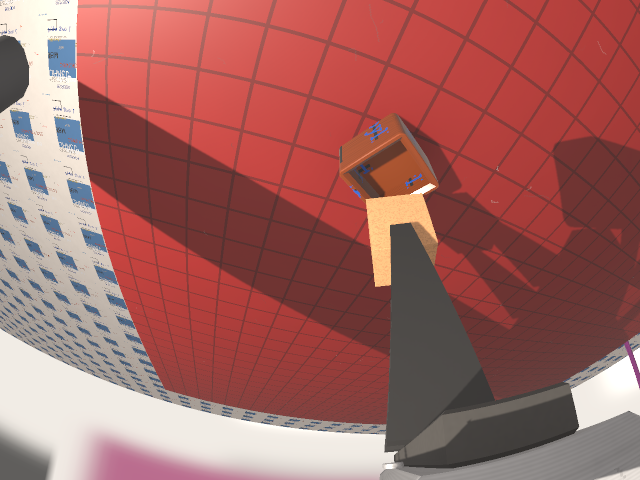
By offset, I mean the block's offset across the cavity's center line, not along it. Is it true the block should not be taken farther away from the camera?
Yes
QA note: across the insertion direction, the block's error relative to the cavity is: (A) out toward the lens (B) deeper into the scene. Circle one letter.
B
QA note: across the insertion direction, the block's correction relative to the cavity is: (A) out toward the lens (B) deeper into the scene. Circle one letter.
A
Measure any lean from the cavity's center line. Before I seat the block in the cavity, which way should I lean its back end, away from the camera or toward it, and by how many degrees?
Toward the camera, by 3.0 degrees.
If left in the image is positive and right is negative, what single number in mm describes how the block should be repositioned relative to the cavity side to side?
-2.0 mm
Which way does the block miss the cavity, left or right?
left
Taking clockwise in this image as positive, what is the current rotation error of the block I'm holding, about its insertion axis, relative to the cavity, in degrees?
+29.9°
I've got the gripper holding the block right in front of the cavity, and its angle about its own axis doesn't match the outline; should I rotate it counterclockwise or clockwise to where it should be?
Rotate it 29.9° counterclockwise.
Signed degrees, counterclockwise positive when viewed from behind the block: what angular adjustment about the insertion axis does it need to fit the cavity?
+29.9
